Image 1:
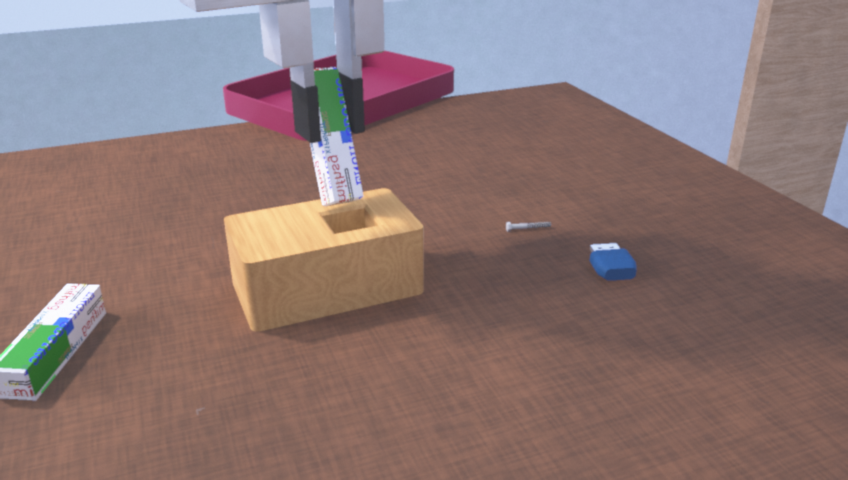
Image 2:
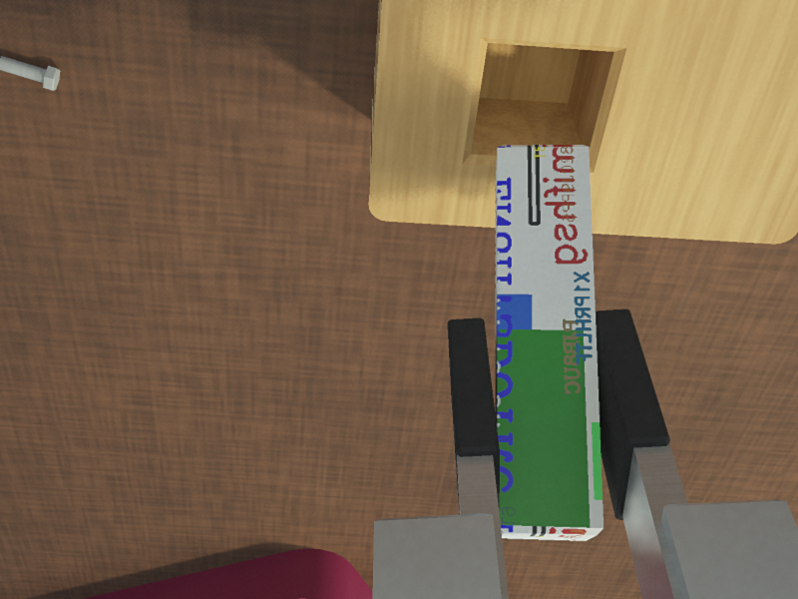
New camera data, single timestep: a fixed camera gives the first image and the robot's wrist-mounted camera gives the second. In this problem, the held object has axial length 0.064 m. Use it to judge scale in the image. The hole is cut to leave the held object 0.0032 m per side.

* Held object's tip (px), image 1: [343, 202]
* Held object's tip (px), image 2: [539, 163]
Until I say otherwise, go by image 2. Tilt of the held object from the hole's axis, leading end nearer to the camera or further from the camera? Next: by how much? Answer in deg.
Nearer, 28°
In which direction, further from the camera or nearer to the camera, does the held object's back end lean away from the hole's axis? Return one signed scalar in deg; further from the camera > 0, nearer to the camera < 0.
+28
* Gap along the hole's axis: 4.9 mm
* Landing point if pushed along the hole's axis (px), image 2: [535, 149]
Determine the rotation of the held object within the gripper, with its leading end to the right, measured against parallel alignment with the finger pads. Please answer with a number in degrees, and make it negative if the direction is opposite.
+5
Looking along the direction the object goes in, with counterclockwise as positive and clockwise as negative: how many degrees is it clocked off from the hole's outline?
9°
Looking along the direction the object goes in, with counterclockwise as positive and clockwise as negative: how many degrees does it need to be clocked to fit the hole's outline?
-9°
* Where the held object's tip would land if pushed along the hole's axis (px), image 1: [343, 211]
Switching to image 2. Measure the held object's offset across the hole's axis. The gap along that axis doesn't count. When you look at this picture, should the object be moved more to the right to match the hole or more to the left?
right
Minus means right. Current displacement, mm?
2.5 mm
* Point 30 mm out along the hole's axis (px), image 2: [566, 207]
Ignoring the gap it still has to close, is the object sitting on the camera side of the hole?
No
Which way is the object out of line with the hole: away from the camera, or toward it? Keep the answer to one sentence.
It is out of line away from the camera.
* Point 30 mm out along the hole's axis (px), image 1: [347, 160]
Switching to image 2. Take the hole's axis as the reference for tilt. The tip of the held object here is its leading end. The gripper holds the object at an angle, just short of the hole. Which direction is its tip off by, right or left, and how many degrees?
Right, 11 degrees
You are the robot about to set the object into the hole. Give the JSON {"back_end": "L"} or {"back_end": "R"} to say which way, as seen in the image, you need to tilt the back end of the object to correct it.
{"back_end": "R"}
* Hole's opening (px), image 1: [350, 218]
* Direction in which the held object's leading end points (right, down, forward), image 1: [0.20, 0.98, 0.00]
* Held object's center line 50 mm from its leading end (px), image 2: [544, 444]
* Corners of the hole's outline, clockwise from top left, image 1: [321, 213], [364, 205], [379, 223], [335, 232]
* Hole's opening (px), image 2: [540, 109]
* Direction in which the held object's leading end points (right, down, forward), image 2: [0.04, -0.95, 0.32]
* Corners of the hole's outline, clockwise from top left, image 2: [488, 46], [616, 55], [587, 165], [471, 158]
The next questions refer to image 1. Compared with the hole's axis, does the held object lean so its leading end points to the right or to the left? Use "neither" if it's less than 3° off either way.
Right
